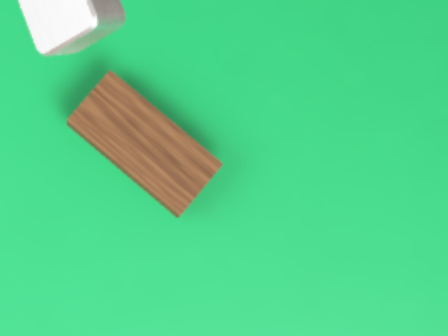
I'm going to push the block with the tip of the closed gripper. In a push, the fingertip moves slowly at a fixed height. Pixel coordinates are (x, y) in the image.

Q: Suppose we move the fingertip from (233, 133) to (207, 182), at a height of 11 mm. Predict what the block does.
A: It slides, and turns clockwise by about 15° (seen from above).
